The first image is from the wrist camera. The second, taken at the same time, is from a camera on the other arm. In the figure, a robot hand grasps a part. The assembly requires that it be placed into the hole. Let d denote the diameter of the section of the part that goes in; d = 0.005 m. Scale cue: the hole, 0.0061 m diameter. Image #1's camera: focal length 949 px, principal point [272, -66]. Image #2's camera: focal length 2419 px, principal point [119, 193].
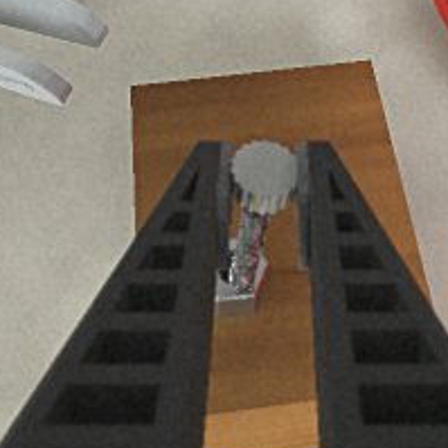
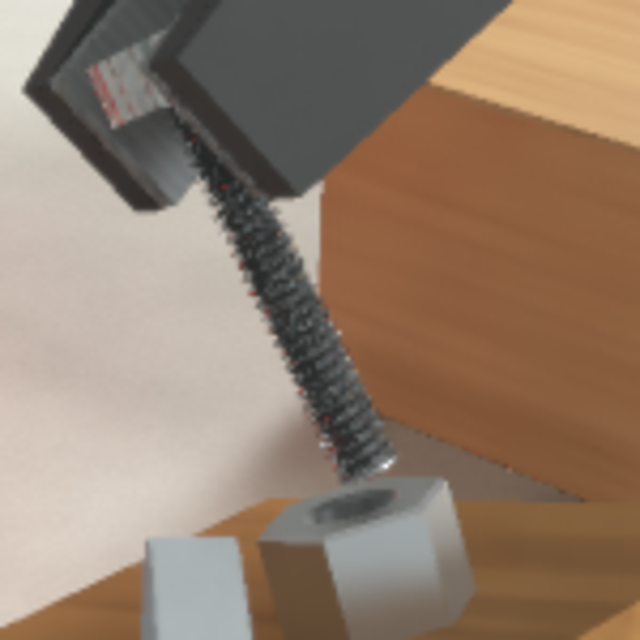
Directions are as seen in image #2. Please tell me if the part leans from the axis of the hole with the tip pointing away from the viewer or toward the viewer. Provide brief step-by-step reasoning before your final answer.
If it were straight, the part would be seen about 77° from end-on
It's seen about 80° from end-on
Its back end leans 80 - 77 = 3° away from the viewer, so its tip points toward the viewer
Final answer: Toward
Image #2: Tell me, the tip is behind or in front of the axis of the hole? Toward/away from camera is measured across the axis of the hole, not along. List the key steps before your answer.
Image #2: tip at [370, 471], hole at [350, 505]
Image #1: tip at [241, 281], hole at [233, 266]
Let g be the gap along the axis, d the offset away from image #2's camera, and s the offset to the right in image #2
s ≈ 2.0 mm
In image #2 it looks 2.0 mm out along the axis: 0.97 g + 0.24 d = 2.0
In image #1 it looks 1.4 mm across the axis (right is positive): 0.79 d - 0.62 s = 1.4
Solving: g = 1.2 mm, d = 3.3 mm
Final answer: Behind
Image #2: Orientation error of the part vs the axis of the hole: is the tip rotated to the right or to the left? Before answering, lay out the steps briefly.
Tip at [370, 471]
30 mm back along its center line: [190, 98]
If it were straight, that would be at [261, 72]
The difference has a component of 75.3 px to the left
At about 13.87 px/mm, that's 75.3 / 13.87 = 5.4 mm
Its back end leans asin(5.4 / 30) = 10° that way, so its tip points to the right
Final answer: Right
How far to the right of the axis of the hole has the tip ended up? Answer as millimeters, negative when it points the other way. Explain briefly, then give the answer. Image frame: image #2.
Tip at [370, 471], hole at [350, 505]
Gap along the axis ≈ 1.3 mm
Pushed straight in, it lands at [374, 487]
Its miss has a component of 27.9 px to the right
Scale that way ≈ 13.85 px/mm
Offset = 27.9 / 13.85 = 2.0 mm
Final answer: 2.0
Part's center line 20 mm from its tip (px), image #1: [254, 220]
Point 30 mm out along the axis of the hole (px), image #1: [228, 190]
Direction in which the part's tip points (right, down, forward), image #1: [-0.14, 0.77, 0.62]
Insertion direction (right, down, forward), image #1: [0.00, 0.70, 0.72]
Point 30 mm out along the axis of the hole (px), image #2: [239, 100]
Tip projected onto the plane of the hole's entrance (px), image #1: [241, 284]
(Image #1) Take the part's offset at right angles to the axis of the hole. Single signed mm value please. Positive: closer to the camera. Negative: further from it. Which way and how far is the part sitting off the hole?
3.7
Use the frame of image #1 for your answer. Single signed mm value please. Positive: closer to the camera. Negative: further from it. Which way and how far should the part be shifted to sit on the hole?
-3.7
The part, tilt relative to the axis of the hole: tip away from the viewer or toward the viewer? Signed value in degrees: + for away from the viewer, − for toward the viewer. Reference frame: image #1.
-7
